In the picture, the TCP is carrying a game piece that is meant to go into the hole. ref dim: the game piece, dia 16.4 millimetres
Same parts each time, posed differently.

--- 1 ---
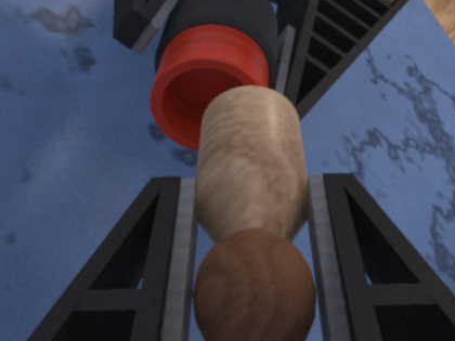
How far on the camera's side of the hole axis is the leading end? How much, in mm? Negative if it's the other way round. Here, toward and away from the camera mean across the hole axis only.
+2.4
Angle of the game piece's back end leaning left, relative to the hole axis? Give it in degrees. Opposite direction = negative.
-4
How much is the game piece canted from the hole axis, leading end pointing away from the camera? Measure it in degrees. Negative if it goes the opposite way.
+2
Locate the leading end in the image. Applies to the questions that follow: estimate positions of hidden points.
(250, 125)
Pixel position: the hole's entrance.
(207, 107)
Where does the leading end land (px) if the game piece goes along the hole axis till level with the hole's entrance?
(252, 102)

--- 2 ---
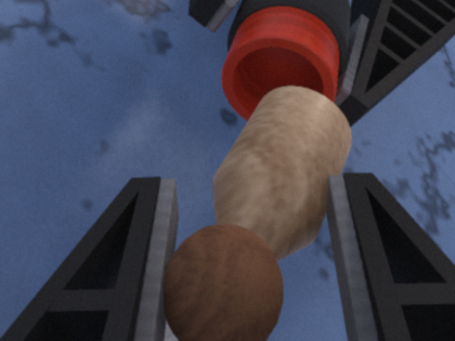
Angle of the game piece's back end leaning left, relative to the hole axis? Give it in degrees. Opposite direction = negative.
+12
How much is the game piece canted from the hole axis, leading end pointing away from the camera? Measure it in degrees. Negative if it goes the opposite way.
-3
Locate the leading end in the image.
(303, 126)
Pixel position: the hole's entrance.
(277, 86)
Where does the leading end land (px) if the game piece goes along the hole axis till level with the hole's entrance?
(309, 91)

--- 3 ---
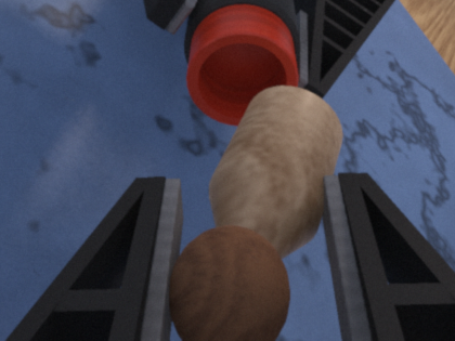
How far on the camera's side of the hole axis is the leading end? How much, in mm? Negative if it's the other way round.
+0.3
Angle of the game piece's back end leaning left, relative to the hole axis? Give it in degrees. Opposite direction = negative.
+19
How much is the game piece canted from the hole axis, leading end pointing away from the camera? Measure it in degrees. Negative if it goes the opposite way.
0
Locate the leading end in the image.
(294, 125)
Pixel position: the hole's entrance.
(242, 81)
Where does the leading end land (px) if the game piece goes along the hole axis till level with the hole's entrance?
(288, 77)

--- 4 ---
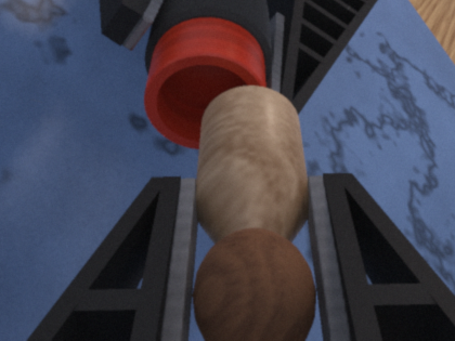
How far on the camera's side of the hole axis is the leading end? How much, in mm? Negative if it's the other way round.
-1.4
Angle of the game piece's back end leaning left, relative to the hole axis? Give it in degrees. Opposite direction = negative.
0
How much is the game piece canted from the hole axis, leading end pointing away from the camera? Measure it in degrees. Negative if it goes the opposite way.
+4
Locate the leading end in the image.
(250, 125)
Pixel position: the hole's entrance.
(205, 104)
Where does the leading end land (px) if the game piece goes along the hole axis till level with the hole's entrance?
(250, 112)

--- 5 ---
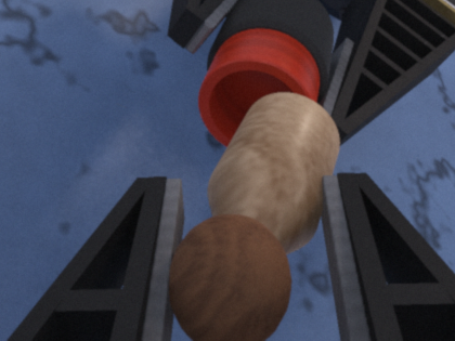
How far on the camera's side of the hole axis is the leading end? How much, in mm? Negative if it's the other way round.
+1.7
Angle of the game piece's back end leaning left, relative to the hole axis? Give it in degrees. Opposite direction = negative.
+7
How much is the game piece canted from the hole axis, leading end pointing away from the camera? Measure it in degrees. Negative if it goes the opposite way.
+3
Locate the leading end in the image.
(291, 135)
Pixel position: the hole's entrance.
(254, 110)
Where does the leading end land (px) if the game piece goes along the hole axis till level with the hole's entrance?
(295, 114)
